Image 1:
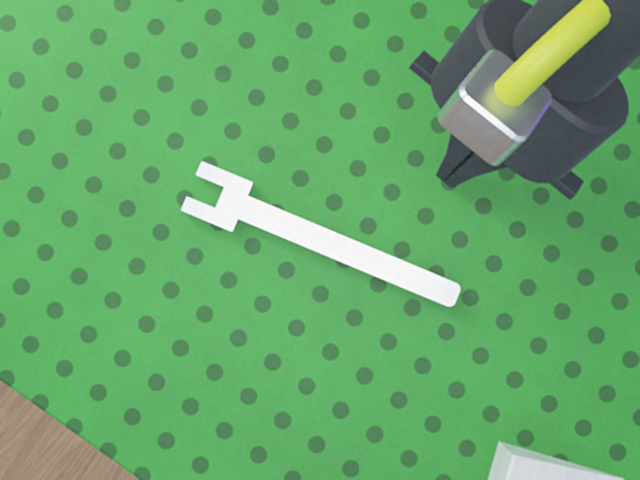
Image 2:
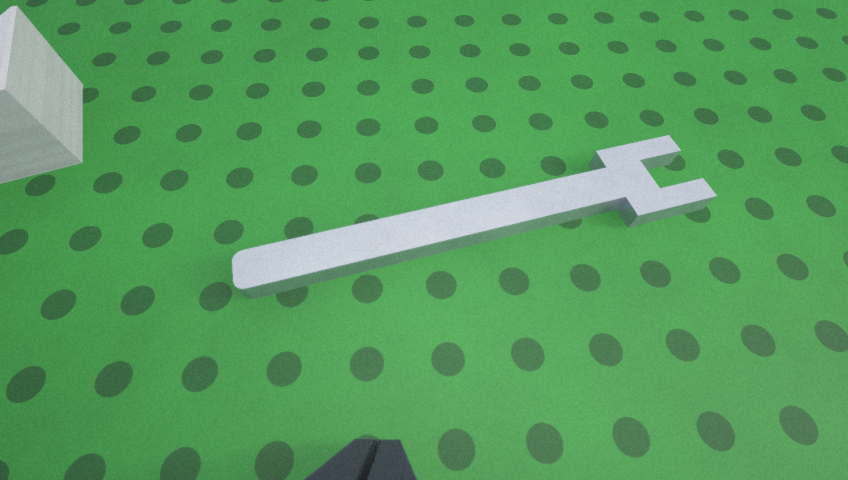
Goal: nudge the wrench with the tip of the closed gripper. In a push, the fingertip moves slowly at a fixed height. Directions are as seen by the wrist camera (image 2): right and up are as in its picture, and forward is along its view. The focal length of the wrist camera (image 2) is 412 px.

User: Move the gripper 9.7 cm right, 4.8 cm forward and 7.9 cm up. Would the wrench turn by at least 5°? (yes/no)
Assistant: yes
